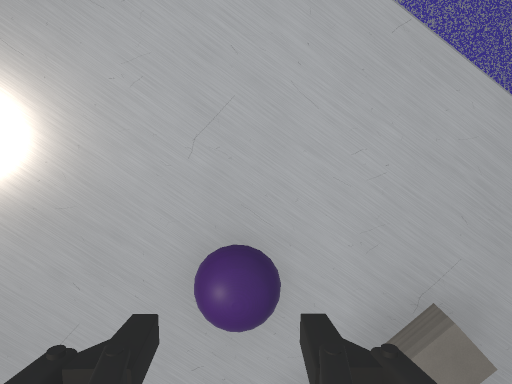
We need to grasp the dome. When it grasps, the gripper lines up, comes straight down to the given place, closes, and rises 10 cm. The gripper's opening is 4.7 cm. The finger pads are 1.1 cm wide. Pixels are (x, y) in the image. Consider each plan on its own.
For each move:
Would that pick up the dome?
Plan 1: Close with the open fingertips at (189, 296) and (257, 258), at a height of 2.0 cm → No.
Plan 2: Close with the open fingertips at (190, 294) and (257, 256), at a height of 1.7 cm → No.
